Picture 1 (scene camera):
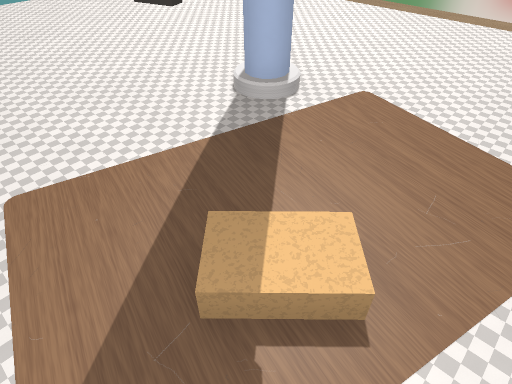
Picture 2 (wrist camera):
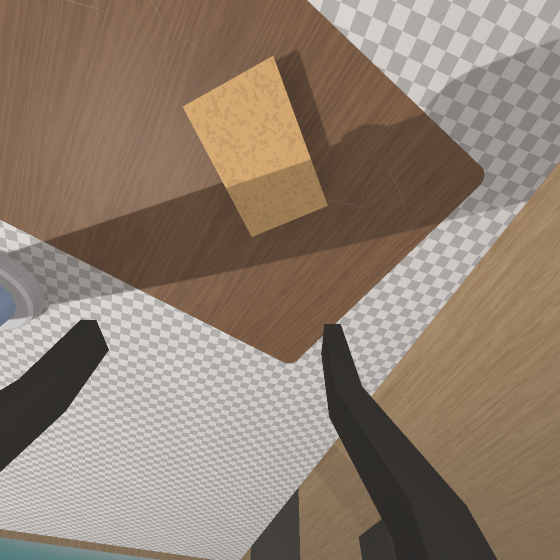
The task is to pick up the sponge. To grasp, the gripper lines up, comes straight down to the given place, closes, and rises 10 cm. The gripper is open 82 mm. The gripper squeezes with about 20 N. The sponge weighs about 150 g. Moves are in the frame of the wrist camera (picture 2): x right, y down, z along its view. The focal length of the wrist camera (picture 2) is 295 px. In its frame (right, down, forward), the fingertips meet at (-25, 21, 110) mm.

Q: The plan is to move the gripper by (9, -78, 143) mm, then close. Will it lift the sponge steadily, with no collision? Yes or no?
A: No
